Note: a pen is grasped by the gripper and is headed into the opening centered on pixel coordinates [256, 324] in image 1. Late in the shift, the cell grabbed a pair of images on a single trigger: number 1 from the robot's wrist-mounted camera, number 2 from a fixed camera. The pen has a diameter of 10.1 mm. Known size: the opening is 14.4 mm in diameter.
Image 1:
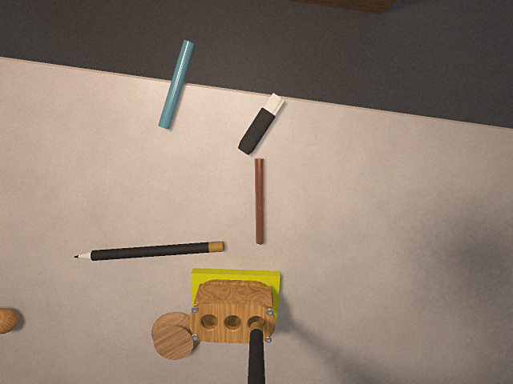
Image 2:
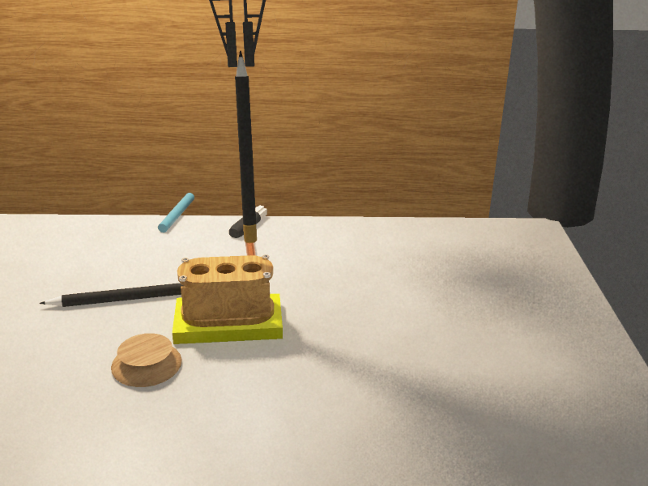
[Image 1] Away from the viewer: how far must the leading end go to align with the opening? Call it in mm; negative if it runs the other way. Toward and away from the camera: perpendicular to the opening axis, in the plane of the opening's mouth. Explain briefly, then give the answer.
Image 1: leading end at [256, 327], opening at [256, 324]
Image 2: leading end at [250, 241], opening at [251, 267]
Let g be the gap along the axis, d the offset away from image 1's camera, and s the offset to the right in image 1
s ≈ 0.2 mm
In image 1 it looks 2.3 mm out along the axis: 0.59 g + 0.81 d = 2.3
In image 2 it looks 19.8 mm out along the axis: 0.86 g - 0.51 d + 0.02 s = 19.8
Solving: g = 17.3 mm, d = -9.7 mm
Answer: +9.7
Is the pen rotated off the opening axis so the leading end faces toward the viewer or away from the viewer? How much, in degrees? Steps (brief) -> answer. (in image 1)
If it were straight, the pen would be seen about 36° from end-on
It's seen about 23° from end-on
Its rear end leans 36 - 23 = 13° toward the viewer, so its leading end points away from the viewer
Answer: Away, 13°
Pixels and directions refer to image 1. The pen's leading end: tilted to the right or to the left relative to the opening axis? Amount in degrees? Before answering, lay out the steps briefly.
Leading end at [256, 327]
50 mm back along its center line: [256, 359]
If it were straight, that would be at [256, 376]
The difference has a component of 0.2 px to the left
At about 1.54 px/mm, that's 0.2 / 1.54 = 0.1 mm
Its rear end leans asin(0.1 / 50) = 0° that way
Answer: 0°
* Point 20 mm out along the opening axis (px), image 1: [256, 340]
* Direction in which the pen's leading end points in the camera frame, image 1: [0.00, 0.00, 1.00]
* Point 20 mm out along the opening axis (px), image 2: [251, 244]
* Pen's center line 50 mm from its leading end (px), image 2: [247, 178]
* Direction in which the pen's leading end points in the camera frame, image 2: [0.03, 0.96, 0.27]
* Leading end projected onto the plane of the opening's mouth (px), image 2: [251, 260]
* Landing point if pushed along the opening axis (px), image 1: [256, 314]
